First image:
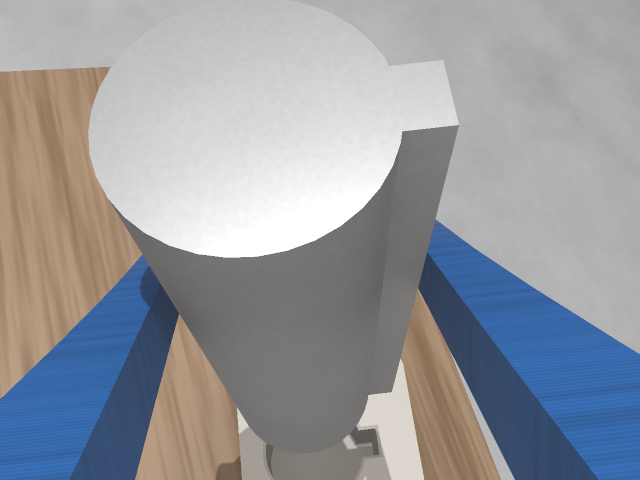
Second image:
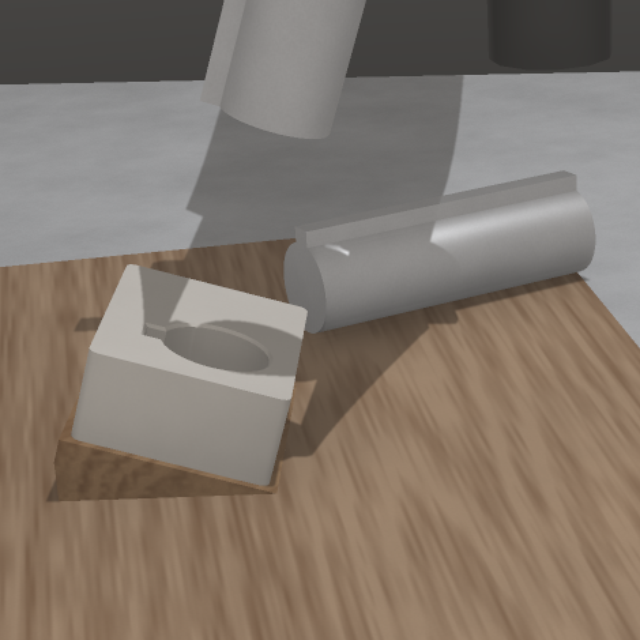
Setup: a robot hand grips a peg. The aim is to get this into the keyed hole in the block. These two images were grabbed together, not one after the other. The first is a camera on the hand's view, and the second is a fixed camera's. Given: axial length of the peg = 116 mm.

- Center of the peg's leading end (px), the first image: (303, 385)
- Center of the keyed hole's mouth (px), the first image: (314, 449)
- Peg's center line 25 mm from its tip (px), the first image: (297, 357)
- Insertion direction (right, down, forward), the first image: [0.01, 0.45, 0.89]
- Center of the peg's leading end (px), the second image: (274, 118)
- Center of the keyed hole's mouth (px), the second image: (216, 346)
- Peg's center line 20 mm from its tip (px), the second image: (291, 52)
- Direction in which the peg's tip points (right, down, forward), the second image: [-0.27, 0.88, 0.40]
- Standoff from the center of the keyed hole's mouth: 74.9 mm
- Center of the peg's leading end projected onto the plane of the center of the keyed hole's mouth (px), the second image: (218, 350)
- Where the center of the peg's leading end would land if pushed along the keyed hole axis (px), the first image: (310, 442)
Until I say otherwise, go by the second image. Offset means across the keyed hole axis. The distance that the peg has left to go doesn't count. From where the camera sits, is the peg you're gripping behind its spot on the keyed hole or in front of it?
In front
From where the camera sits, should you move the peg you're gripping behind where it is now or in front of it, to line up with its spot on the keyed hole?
Behind
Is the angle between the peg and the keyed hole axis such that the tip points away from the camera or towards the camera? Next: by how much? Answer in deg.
1° towards
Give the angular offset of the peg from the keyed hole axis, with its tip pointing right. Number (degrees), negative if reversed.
-1
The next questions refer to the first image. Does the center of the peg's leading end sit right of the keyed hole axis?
No
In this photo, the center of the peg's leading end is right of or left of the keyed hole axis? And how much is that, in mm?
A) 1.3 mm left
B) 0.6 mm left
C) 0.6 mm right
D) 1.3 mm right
A
